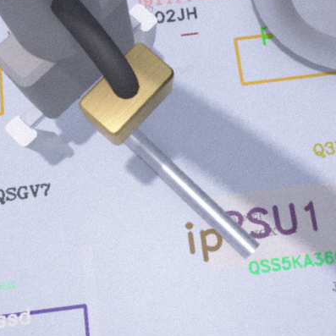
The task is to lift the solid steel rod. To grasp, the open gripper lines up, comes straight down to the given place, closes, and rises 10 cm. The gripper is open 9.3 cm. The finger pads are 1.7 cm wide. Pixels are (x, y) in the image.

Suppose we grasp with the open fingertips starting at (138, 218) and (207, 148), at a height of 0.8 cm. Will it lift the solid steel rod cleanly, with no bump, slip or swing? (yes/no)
yes
